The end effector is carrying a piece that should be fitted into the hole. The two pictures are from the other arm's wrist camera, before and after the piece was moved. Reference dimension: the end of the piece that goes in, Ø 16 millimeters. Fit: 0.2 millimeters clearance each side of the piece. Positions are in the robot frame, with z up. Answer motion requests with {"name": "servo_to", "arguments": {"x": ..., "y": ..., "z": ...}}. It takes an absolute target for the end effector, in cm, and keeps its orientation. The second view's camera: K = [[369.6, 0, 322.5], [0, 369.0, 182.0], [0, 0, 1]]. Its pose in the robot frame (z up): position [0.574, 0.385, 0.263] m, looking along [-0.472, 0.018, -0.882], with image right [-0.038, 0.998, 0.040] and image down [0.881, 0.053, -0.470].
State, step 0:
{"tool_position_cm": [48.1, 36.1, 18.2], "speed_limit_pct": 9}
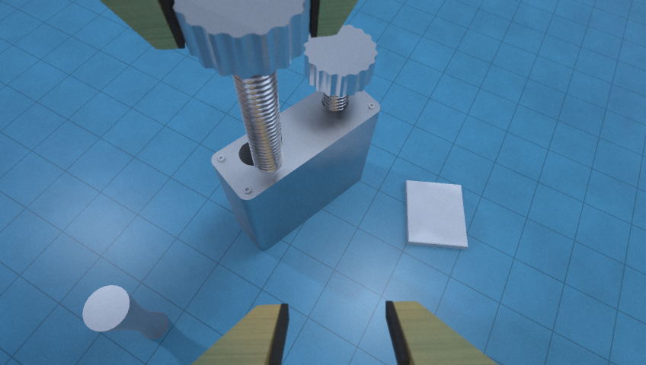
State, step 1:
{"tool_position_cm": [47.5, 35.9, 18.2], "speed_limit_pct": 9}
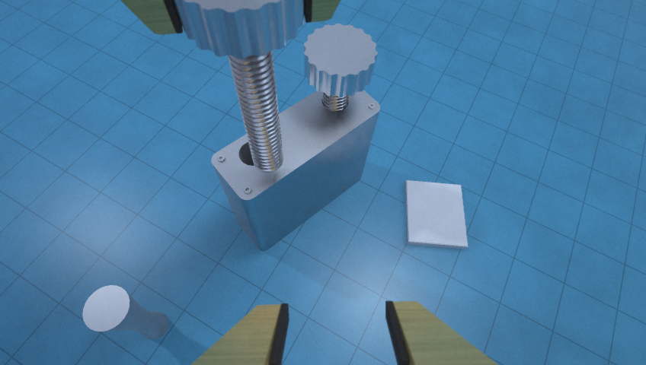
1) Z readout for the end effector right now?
18.2
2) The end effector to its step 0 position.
{"name": "servo_to", "arguments": {"x": 48.1, "y": 36.1, "z": 18.2}}
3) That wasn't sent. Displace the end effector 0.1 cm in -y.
{"name": "servo_to", "arguments": {"x": 47.5, "y": 35.8, "z": 18.2}}
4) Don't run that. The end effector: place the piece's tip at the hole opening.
{"name": "servo_to", "arguments": {"x": 46.3, "y": 34.8, "z": 17.0}}
